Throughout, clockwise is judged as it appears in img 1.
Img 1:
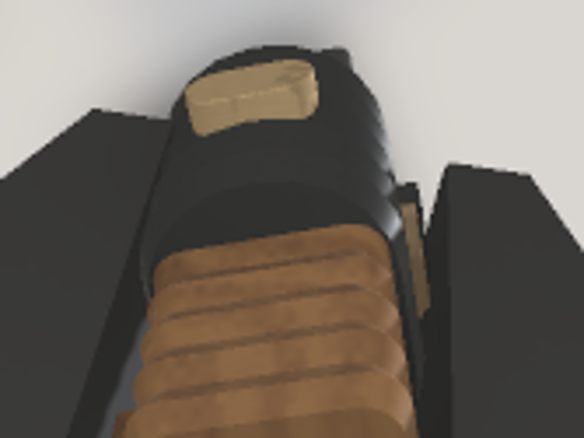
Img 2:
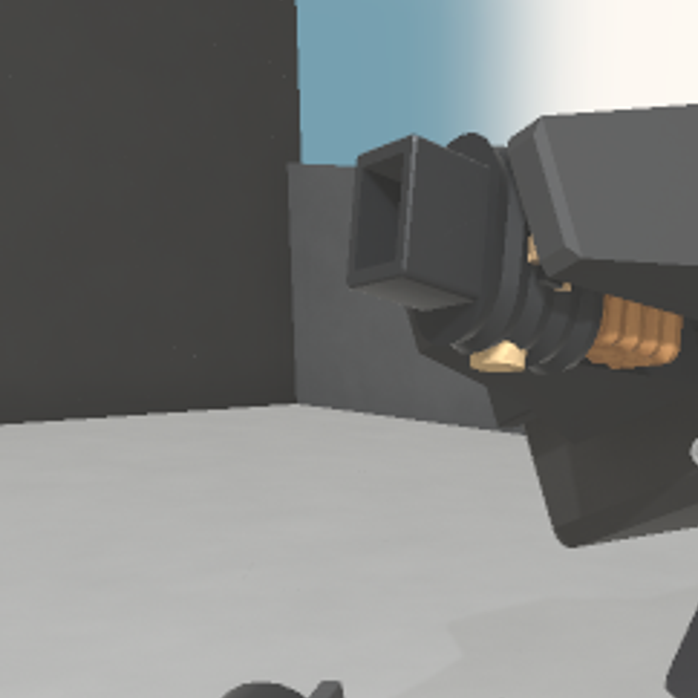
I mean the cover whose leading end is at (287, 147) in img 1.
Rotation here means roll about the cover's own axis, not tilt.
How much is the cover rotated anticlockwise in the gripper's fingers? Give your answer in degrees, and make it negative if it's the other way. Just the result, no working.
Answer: 18

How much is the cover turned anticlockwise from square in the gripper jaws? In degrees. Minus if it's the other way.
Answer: 18

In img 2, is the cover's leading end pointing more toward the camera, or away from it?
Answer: Toward
